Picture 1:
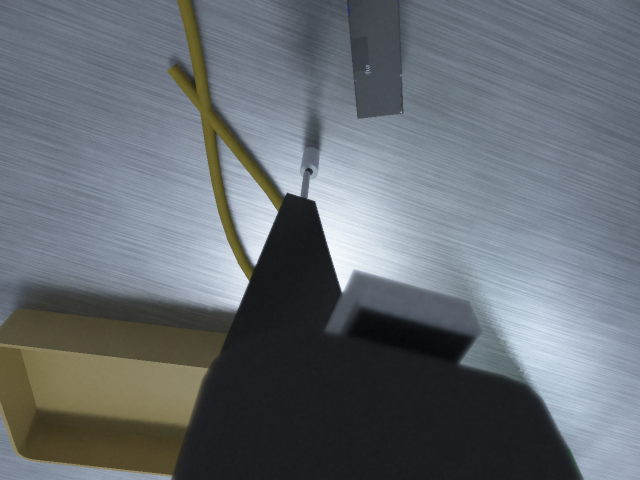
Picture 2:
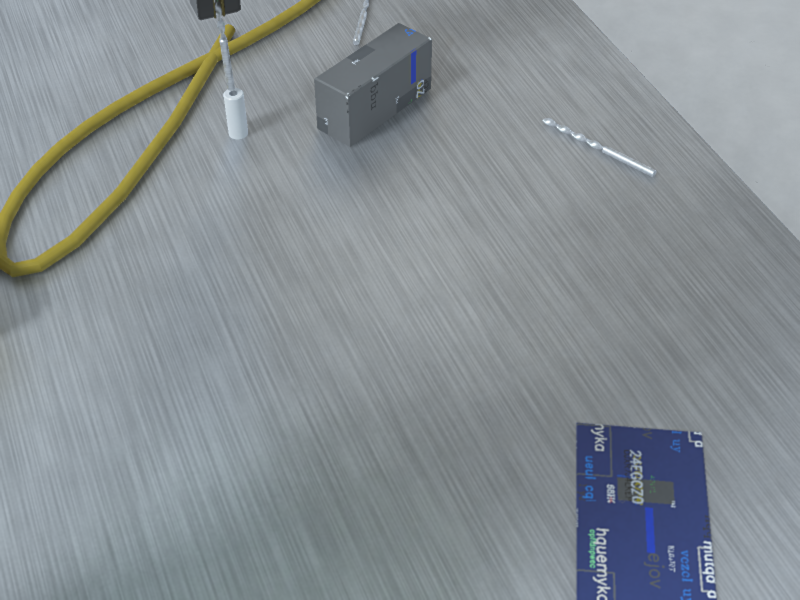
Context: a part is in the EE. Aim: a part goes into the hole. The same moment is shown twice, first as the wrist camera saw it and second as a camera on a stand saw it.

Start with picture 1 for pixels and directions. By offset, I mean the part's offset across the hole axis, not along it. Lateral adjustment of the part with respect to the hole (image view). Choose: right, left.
Right
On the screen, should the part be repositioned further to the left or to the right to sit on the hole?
It should be repositioned further to the right.
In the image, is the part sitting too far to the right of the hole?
No
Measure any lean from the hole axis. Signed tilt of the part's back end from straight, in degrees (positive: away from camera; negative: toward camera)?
+2°
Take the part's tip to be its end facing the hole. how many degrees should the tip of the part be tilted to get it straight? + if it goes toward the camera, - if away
-2°
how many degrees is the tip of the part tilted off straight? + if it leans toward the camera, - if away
+2°
